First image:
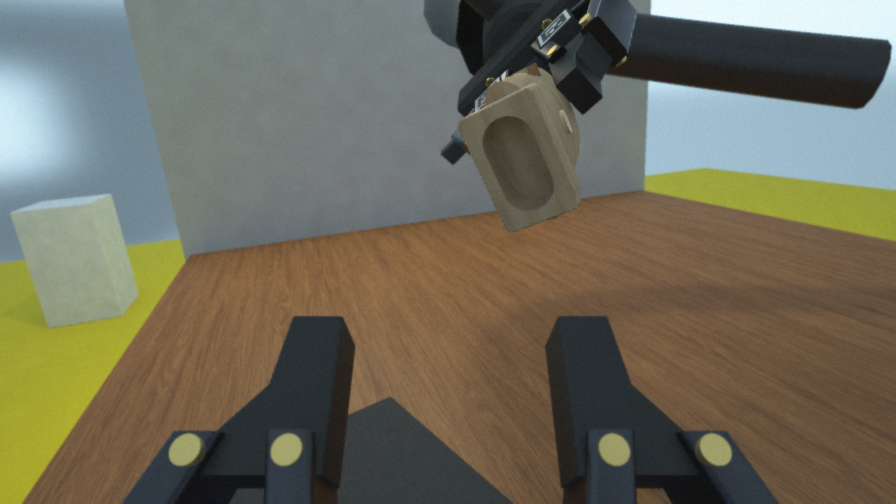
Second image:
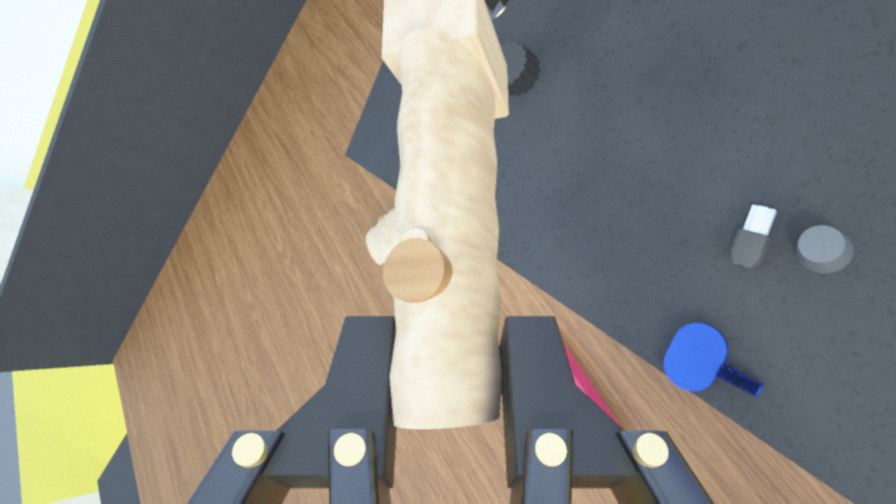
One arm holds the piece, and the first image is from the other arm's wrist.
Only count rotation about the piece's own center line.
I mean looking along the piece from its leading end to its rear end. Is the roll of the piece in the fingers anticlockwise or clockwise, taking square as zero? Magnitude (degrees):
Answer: clockwise, 18.0°
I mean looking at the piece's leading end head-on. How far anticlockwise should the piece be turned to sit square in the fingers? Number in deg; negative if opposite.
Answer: 18.0
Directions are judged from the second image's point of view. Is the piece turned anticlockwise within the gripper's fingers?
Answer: yes
